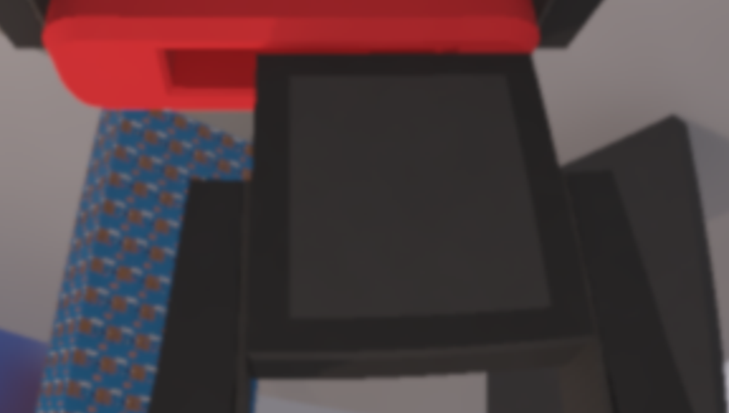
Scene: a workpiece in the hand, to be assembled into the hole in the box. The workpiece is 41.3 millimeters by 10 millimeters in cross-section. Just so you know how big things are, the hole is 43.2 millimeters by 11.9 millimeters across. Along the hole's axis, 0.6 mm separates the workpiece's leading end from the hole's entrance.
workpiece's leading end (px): [393, 70]
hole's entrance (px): [307, 73]
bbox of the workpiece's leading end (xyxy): [260, 51, 524, 88]
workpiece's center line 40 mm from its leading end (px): [417, 321]
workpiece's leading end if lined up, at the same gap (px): [307, 77]
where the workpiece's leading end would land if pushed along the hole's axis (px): [392, 67]
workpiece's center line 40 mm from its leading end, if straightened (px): [412, 331]

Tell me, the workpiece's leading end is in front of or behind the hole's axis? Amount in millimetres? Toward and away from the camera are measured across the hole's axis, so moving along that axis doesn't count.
in front, 1 mm

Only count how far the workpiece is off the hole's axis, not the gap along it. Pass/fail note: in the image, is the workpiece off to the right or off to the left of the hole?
Off to the right

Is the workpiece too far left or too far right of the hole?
right

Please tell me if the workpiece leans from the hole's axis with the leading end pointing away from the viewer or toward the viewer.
away

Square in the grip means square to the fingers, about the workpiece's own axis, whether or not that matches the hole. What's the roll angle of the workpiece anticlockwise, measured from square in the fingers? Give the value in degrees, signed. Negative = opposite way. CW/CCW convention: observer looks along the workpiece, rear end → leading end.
0
